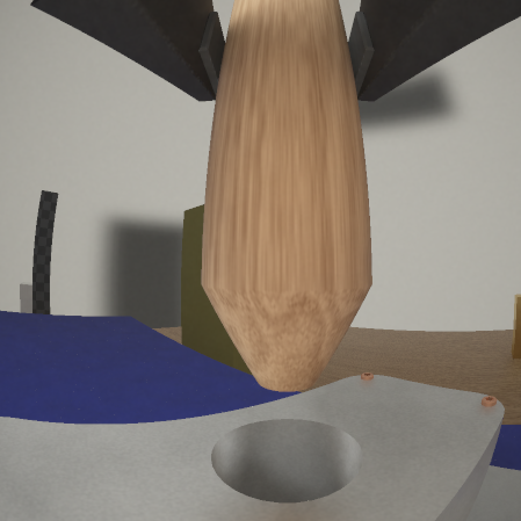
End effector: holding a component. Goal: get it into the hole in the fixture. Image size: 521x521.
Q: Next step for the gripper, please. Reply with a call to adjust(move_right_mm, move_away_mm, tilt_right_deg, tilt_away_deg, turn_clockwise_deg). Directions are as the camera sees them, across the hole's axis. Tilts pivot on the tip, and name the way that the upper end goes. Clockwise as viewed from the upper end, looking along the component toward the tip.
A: adjust(0.0, -0.1, 0, 0, 0)
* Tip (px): [286, 380]
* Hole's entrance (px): [287, 452]
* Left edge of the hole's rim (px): [213, 448]
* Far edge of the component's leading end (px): [286, 370]
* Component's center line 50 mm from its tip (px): [286, 110]
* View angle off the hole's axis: 53°
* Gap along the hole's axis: 16.3 mm
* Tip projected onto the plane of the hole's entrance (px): [286, 452]
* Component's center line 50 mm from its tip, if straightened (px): [286, 110]
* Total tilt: 0°
